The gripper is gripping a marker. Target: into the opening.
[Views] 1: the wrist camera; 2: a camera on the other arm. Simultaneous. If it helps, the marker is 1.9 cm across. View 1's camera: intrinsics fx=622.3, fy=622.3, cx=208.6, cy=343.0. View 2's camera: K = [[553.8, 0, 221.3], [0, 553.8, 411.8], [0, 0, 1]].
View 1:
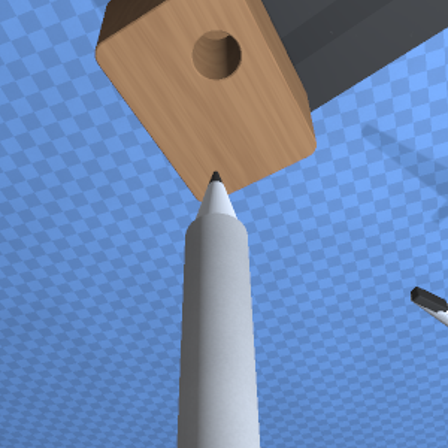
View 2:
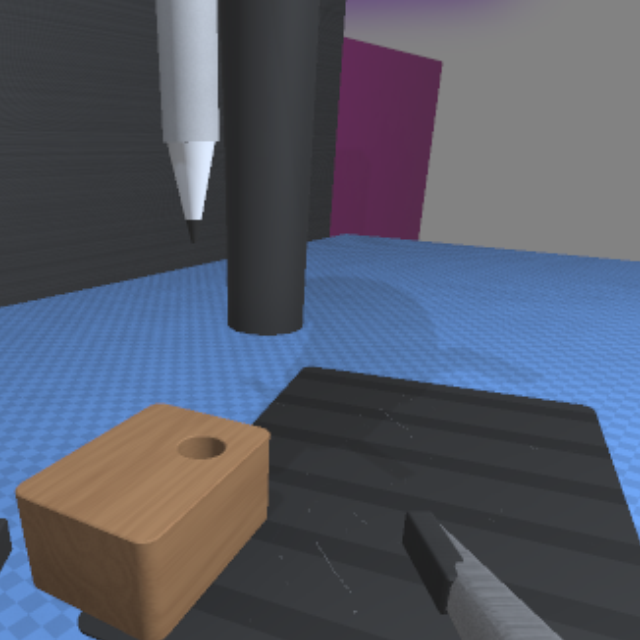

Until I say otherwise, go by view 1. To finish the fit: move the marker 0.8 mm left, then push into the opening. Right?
Not yet. That move goes the wrong way. Move the marker 0.8 mm right. Then push it straight in.
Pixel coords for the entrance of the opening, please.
x=216, y=56
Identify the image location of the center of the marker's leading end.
x=215, y=173
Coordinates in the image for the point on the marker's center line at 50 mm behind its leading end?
x=216, y=276
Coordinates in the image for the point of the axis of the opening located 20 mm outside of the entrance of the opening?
x=216, y=79
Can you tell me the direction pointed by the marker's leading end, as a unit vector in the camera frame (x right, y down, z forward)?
[0.00, -0.76, 0.65]
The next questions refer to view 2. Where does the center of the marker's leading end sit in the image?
x=194, y=243
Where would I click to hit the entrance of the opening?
x=201, y=446
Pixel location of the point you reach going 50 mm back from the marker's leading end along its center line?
x=189, y=85
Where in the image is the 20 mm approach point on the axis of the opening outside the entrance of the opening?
x=199, y=404
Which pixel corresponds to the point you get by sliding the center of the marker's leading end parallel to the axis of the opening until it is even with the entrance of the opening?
x=200, y=445
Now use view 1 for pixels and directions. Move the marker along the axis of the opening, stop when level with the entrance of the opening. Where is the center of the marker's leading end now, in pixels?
x=214, y=56
